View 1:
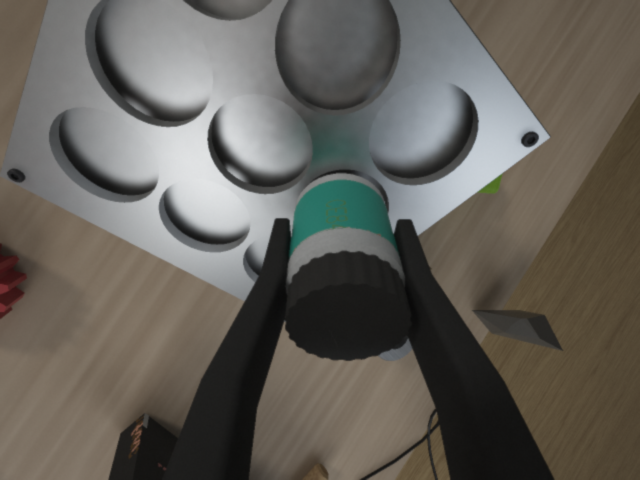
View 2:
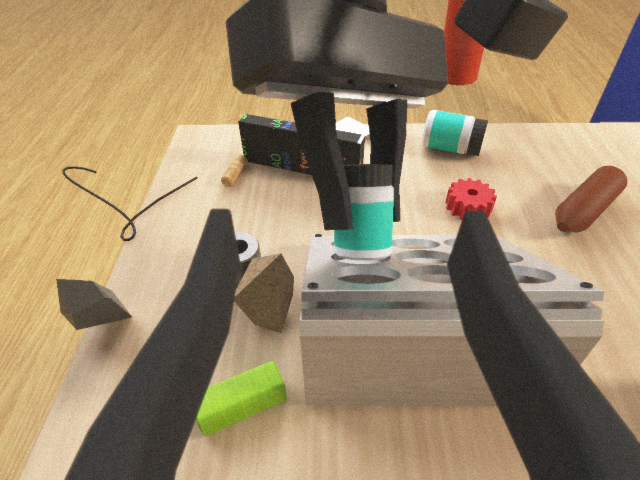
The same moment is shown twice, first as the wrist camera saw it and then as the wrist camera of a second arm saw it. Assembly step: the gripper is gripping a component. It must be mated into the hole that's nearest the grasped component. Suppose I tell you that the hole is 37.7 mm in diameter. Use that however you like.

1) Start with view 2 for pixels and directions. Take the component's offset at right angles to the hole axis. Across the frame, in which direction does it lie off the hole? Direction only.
right

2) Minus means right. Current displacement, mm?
-1 mm

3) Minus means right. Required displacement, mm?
1 mm
